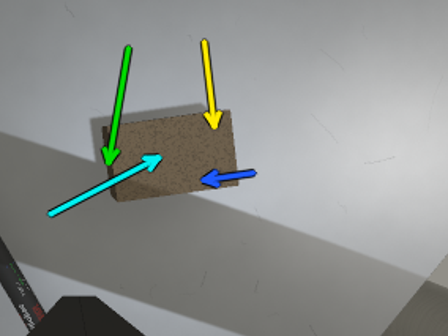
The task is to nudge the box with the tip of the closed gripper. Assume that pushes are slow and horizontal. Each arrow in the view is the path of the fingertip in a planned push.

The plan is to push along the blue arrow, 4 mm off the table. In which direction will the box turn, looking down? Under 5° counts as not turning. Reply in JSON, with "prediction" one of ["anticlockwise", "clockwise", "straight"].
{"prediction": "clockwise"}

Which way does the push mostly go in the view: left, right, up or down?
left

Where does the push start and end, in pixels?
From (253, 172) to (204, 180)
